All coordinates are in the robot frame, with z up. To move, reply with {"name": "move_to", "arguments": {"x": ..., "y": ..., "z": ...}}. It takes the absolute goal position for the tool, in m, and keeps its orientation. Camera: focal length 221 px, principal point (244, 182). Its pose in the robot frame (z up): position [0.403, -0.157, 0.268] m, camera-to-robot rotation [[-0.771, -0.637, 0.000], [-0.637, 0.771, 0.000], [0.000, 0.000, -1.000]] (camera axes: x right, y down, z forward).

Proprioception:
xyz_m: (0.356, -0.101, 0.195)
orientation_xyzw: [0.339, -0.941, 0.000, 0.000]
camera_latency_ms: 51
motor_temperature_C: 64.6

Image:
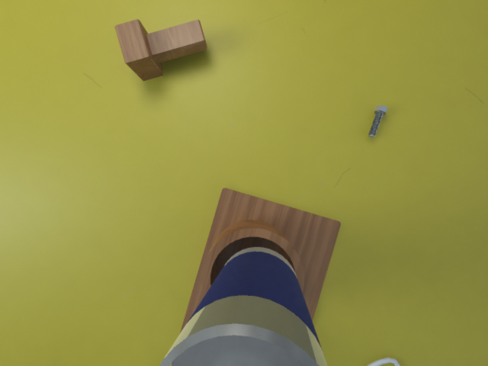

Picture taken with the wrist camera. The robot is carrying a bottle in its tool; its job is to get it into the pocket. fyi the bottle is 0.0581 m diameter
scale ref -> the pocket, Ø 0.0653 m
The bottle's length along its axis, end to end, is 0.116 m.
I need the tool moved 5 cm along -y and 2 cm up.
{"name": "move_to", "arguments": {"x": 0.356, "y": -0.151, "z": 0.215}}
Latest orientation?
[0.339, -0.941, 0.000, 0.000]
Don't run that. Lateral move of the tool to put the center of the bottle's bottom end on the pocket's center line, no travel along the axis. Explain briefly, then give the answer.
Now at (0.356, -0.101, 0.195)
Move by (0.004, 0.000, 0.000)
x: 0.356 + 0.004 = 0.360
y: -0.101 + 0.000 = -0.101
z: 0.195 + 0.000 = 0.195
=> {"name": "move_to", "arguments": {"x": 0.360, "y": -0.101, "z": 0.195}}
